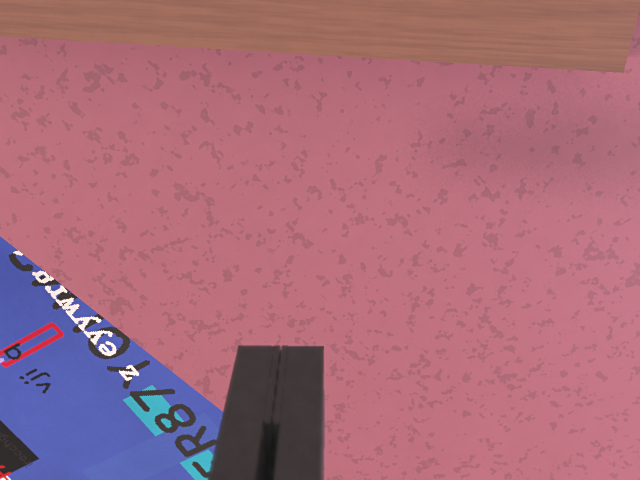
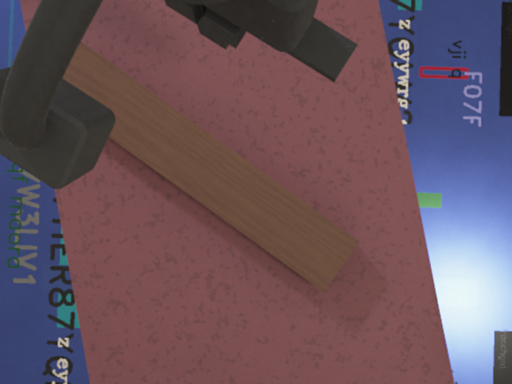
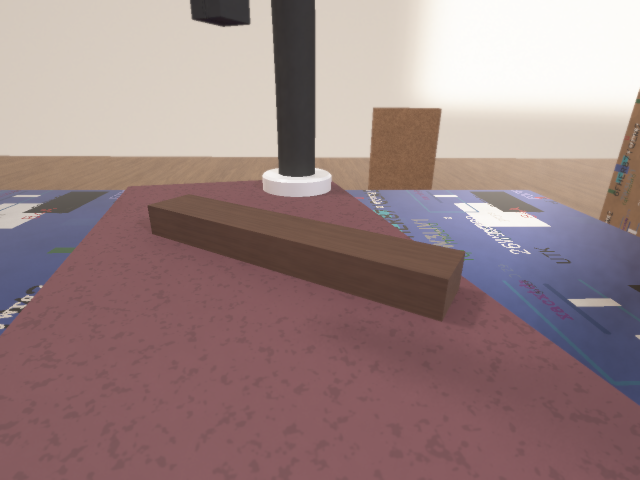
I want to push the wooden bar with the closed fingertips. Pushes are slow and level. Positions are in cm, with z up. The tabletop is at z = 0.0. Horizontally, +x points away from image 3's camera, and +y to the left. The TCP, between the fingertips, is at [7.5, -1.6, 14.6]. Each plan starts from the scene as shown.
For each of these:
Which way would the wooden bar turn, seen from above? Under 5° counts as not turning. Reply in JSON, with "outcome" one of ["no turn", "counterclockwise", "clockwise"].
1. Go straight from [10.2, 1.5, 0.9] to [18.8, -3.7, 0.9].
{"outcome": "clockwise"}
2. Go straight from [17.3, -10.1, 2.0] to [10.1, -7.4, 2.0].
{"outcome": "clockwise"}
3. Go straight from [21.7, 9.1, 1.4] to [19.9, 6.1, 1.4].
{"outcome": "no turn"}
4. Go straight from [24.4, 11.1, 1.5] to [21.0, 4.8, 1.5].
{"outcome": "no turn"}
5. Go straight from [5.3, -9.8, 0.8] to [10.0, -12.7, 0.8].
{"outcome": "counterclockwise"}
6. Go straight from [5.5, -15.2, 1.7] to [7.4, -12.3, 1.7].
{"outcome": "no turn"}
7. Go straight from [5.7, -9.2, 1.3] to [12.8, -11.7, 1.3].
{"outcome": "counterclockwise"}
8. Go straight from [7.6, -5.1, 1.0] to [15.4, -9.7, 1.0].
{"outcome": "counterclockwise"}
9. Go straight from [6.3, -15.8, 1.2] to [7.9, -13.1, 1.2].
{"outcome": "no turn"}
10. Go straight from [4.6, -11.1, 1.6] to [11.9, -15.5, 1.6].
{"outcome": "counterclockwise"}
